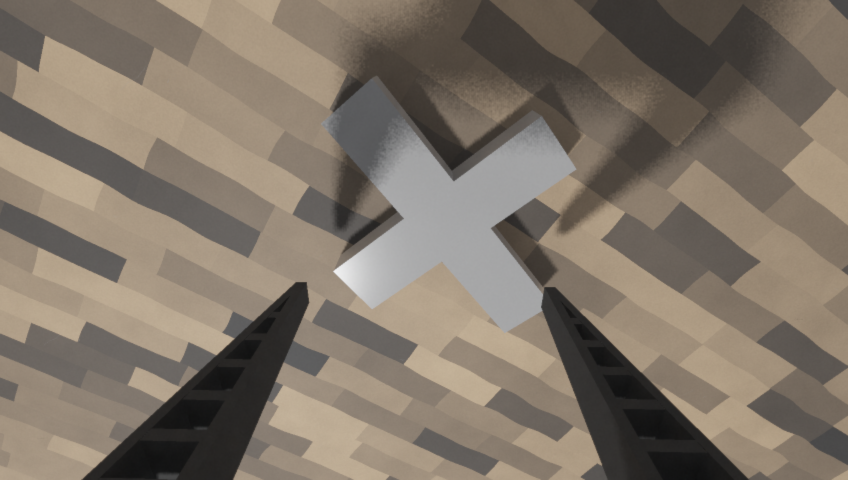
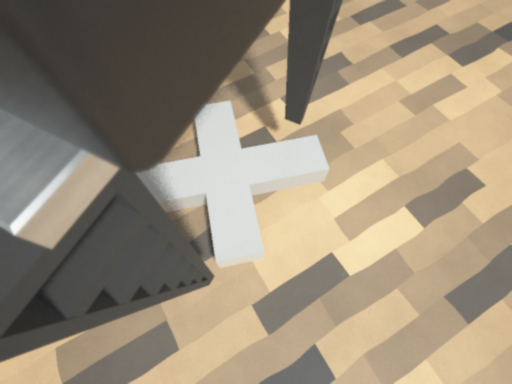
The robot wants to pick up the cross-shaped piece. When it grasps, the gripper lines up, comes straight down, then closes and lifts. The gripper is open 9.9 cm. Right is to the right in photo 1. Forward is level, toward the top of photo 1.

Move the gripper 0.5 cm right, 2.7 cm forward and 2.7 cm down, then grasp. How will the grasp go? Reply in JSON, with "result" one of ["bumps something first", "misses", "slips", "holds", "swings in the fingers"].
{"result": "holds"}
